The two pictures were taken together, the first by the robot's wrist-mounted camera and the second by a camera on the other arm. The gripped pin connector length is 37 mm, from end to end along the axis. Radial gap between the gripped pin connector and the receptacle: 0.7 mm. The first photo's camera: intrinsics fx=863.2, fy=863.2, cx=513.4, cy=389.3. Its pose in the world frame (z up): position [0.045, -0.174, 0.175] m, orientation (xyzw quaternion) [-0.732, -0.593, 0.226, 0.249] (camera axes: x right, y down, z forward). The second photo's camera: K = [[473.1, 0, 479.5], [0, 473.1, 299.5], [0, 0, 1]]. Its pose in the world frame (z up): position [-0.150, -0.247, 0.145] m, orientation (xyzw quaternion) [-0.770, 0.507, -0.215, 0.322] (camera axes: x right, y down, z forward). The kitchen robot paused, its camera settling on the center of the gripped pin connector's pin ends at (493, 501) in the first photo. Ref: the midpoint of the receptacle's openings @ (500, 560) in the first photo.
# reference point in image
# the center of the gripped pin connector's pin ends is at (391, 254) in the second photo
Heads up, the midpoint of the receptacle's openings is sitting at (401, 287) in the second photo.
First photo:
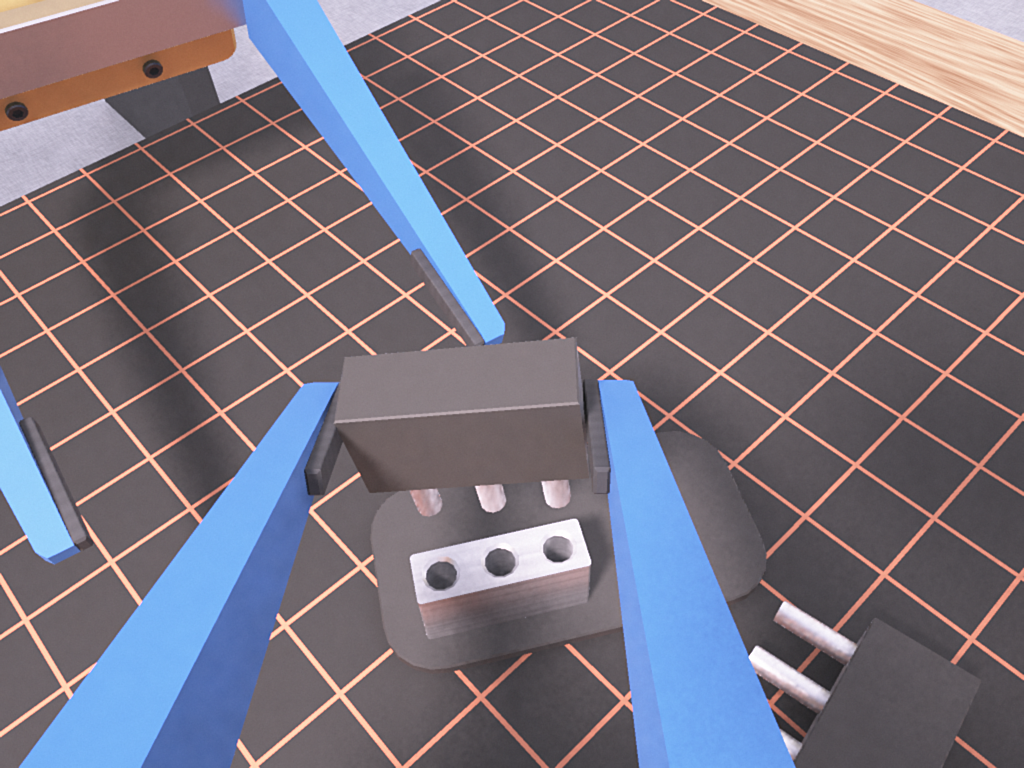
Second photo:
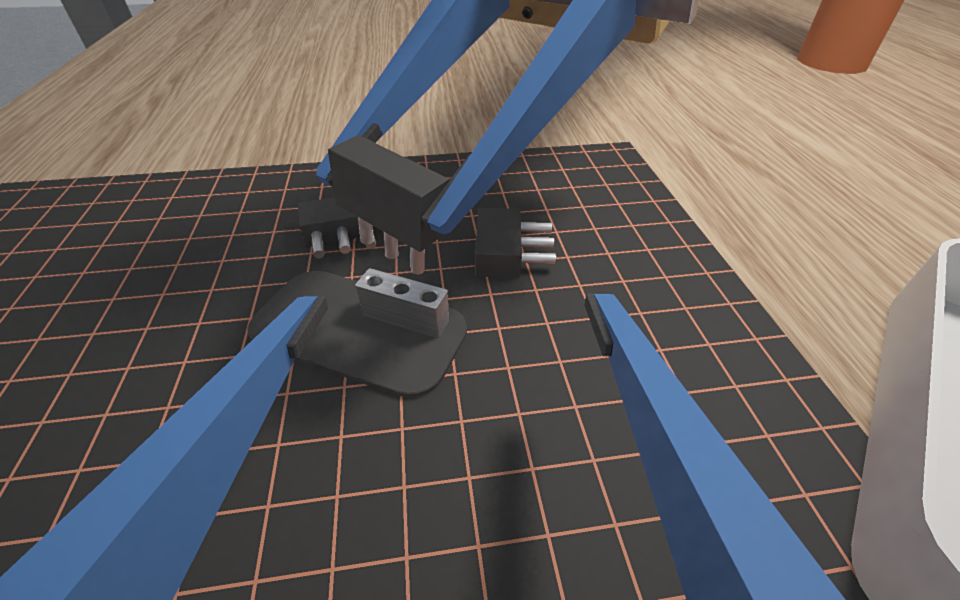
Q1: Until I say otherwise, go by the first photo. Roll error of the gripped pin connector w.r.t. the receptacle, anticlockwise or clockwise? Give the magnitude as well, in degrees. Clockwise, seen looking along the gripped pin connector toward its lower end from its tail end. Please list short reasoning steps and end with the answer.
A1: Across its lower end, its midline runs from (418, 506) to (569, 496)
Matched to the receptacle, that would run from (419, 521) to (566, 480)
So it's rolled about 13° clockwise
Answer: 13° clockwise
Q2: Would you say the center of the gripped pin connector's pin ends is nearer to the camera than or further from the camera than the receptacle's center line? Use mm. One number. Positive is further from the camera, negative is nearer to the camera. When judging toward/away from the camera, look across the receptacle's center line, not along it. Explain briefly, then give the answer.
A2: The first photo: lower end at (493, 501), receptacle at (500, 560)
The second photo: lower end at (391, 254), receptacle at (401, 287)
Let g be the gap along the axis, d the offset away from the first photo's camera, and s the offset to the right in the first photo
s ≈ -0.1 mm
In the first photo it looks 10.8 mm out along the axis: 0.47 g + 0.88 d = 10.8
In the second photo it looks 12.2 mm out along the axis: 0.74 g - 0.51 d + 0.44 s = 12.2
Solving: g = 18.3 mm, d = 2.5 mm
Answer: 2.5
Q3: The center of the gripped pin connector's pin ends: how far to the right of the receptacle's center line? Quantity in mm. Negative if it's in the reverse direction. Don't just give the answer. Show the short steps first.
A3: Lower end at (493, 501), receptacle at (500, 560)
Gap along the axis ≈ 18.3 mm
Pushed straight in, it lands at (498, 549)
Its miss has a component of 0.5 px to the left
Scale that way ≈ 4.98 px/mm
Offset = 0.5 / 4.98 = 0.1 mm
Answer: -0.1
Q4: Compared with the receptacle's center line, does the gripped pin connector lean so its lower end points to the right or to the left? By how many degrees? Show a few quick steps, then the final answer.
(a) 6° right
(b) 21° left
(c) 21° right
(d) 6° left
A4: Lower end at (493, 501)
30 mm back along its center line: (464, 404)
If it were straight, that would be at (483, 400)
The difference has a component of 19.2 px to the left
At about 6.32 px/mm, that's 19.2 / 6.32 = 3.0 mm
Its tail end leans asin(3.0 / 30) = 6° that way, so its lower end points to the right
Answer: a
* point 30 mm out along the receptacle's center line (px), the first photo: (491, 477)
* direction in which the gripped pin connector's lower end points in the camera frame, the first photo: [0.14, 0.61, 0.78]
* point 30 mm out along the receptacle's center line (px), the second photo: (391, 223)
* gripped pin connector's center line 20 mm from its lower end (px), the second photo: (389, 208)
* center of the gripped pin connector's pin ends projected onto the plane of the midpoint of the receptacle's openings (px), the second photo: (397, 291)
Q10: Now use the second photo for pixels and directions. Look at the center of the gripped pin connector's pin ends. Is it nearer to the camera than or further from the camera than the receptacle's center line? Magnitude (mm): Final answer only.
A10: 1.9 mm nearer
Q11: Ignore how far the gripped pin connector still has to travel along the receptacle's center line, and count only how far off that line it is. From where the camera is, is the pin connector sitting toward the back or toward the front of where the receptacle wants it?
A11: front
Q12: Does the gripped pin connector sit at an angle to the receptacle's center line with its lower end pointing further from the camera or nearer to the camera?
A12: further
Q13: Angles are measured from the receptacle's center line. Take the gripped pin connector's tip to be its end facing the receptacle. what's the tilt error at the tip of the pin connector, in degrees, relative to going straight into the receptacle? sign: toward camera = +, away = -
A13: -3°
